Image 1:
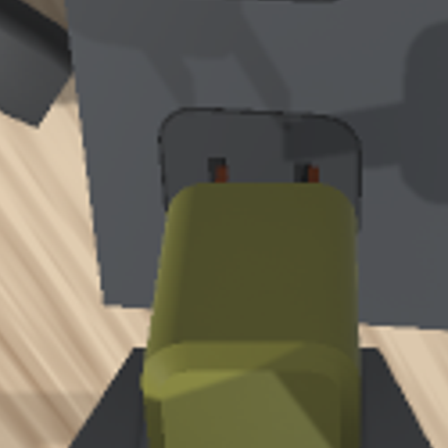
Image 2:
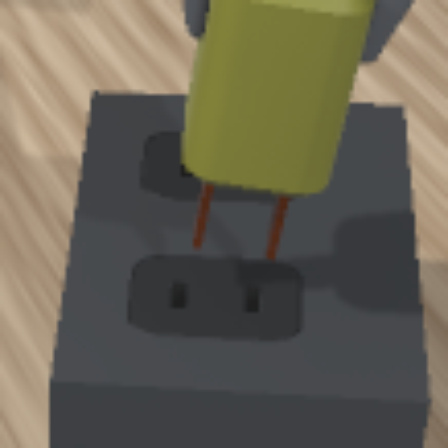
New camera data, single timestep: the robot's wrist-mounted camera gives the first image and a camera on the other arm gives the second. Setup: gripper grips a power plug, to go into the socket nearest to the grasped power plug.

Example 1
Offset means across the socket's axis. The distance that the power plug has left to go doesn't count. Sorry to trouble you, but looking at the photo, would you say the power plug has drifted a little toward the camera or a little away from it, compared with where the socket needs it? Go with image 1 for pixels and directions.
toward
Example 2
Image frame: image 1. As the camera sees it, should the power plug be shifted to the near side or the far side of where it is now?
the far side
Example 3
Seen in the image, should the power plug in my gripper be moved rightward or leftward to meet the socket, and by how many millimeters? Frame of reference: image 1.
Leftward, 1.2 mm
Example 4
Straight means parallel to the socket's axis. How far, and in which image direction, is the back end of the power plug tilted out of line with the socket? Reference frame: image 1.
7° to the right
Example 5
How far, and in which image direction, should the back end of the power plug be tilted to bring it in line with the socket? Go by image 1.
7° to the left
